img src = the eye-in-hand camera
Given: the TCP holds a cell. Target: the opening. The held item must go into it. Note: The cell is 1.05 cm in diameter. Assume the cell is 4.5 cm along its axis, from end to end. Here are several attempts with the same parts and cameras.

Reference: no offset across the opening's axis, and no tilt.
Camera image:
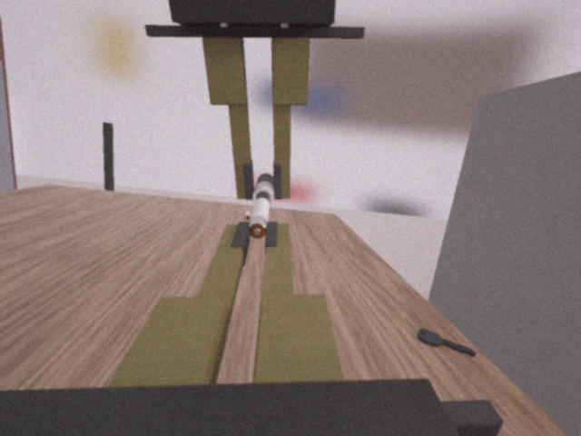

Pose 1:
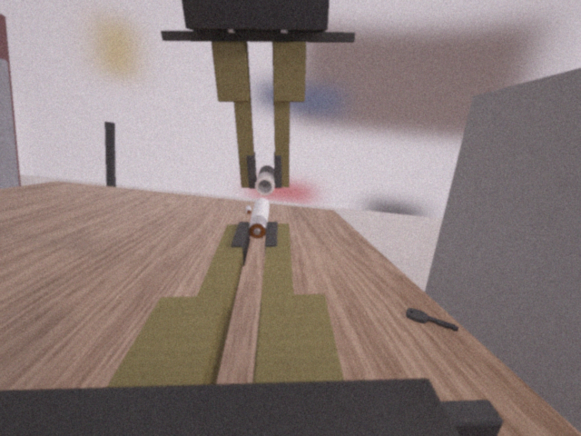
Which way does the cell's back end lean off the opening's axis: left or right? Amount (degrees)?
0°
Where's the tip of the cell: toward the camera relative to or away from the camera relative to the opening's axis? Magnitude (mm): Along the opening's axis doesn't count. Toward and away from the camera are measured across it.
away, 2 mm
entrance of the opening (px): (264, 186)
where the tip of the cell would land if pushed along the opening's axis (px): (264, 188)
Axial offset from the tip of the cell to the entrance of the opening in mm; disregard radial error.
Unclear at this size: about 34 to 59 mm. A closer look would help.

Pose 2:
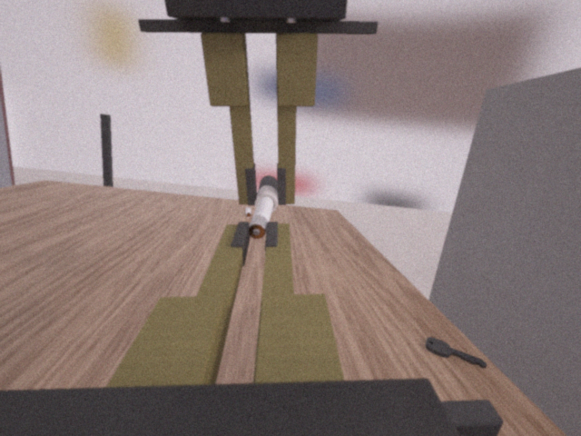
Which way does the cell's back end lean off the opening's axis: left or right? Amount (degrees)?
left, 5°
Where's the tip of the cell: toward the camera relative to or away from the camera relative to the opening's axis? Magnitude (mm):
toward, 1 mm
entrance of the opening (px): (266, 204)
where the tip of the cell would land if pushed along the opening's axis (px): (266, 202)
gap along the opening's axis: 2 mm

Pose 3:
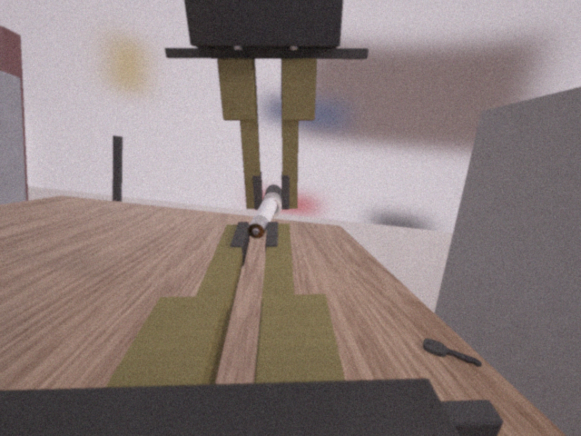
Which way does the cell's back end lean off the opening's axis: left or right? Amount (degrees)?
left, 7°
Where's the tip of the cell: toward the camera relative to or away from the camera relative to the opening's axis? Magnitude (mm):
toward, 9 mm
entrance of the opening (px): (271, 208)
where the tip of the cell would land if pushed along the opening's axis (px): (270, 197)
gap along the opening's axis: 20 mm
